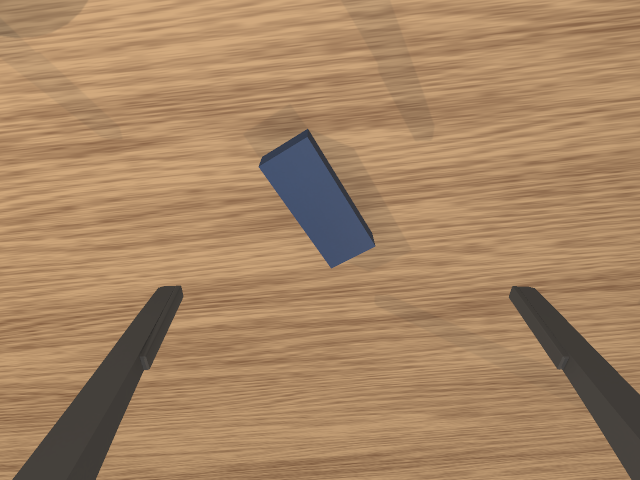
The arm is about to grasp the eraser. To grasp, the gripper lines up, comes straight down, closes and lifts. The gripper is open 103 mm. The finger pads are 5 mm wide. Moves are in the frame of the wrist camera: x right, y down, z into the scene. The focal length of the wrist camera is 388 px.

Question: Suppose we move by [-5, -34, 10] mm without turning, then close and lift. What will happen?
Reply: The fingers miss it, and close on air.

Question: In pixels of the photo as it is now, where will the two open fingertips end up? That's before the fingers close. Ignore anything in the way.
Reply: [180, 187] and [481, 189]

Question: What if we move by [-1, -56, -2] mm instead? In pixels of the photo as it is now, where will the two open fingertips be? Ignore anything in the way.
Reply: [176, 109] and [510, 112]

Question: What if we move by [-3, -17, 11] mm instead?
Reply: [185, 238] and [485, 239]

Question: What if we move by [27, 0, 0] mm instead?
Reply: [269, 290] and [595, 291]

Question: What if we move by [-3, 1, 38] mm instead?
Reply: [209, 281] and [458, 281]

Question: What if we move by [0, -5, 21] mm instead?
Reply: [203, 270] and [482, 271]

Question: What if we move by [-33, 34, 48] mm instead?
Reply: [146, 353] and [382, 353]

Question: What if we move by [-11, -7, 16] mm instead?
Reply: [167, 265] and [457, 266]
